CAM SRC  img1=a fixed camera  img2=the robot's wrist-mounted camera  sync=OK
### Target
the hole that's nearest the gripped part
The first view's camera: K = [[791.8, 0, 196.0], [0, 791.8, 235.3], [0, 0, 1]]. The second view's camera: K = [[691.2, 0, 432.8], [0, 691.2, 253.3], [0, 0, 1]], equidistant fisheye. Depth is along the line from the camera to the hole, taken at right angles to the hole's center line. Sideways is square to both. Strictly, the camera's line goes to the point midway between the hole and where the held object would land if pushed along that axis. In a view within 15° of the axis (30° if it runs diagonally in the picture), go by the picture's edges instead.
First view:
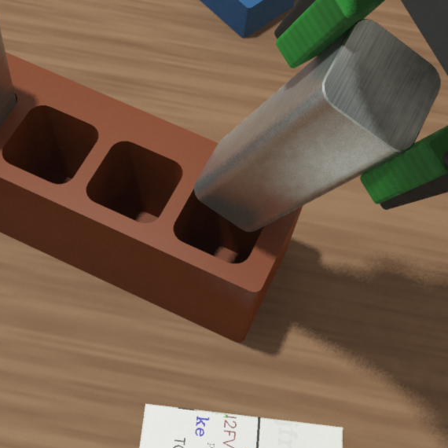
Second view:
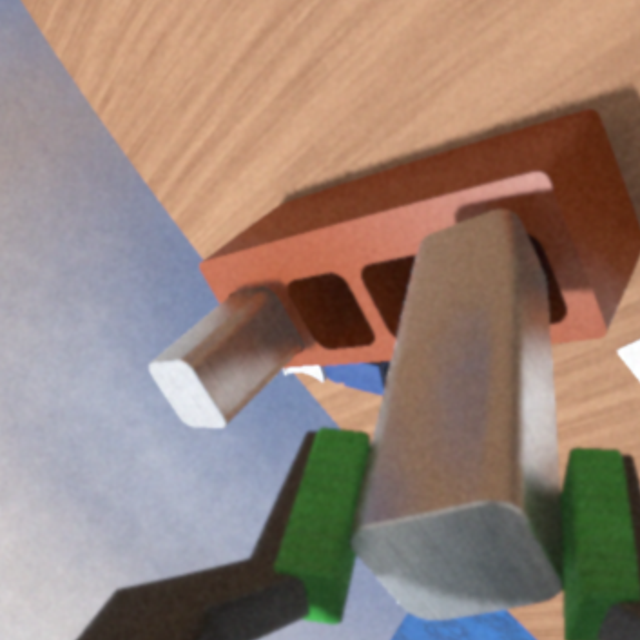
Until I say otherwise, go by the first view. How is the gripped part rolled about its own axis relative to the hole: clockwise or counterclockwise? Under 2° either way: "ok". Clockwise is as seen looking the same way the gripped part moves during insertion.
ok
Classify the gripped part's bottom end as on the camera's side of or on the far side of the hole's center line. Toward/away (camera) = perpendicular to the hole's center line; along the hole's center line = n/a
far side
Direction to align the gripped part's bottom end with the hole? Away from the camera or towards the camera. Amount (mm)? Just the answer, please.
9.7 mm towards
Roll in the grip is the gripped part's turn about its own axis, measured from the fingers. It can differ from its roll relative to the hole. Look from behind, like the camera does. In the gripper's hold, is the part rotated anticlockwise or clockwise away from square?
It's rotated anticlockwise by 26 degrees.
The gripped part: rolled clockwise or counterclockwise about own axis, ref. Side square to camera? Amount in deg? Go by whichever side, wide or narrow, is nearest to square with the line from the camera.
23° counterclockwise
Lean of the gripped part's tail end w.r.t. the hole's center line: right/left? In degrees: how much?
18° right
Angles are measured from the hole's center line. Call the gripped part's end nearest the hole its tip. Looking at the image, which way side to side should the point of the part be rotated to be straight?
Right
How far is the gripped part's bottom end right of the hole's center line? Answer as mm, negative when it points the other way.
3.2
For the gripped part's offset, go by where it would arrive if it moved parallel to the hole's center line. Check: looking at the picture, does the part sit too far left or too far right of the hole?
Too far right
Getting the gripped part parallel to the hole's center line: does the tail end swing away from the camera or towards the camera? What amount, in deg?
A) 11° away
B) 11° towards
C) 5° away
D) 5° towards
A
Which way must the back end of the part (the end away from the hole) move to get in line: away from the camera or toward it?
Away from the camera
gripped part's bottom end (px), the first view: (239, 184)
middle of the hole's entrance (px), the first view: (222, 219)
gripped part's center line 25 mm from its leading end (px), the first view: (271, 162)
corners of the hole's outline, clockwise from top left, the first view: (202, 172), (275, 204), (242, 269), (167, 235)
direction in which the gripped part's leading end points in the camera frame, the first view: [-0.33, 0.21, 0.92]
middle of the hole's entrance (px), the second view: (508, 284)
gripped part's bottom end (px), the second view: (483, 266)
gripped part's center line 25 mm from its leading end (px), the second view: (478, 325)
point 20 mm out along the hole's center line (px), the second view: (477, 328)
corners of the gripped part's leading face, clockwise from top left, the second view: (411, 239), (513, 202), (552, 291), (455, 323)
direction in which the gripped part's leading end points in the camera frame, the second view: [0.10, -0.48, 0.87]
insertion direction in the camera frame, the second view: [0.45, -0.49, 0.75]
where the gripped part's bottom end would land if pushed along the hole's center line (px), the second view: (496, 249)
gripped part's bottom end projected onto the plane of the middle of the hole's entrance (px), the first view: (236, 197)
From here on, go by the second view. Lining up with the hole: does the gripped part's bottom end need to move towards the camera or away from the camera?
away
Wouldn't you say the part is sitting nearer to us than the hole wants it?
Yes
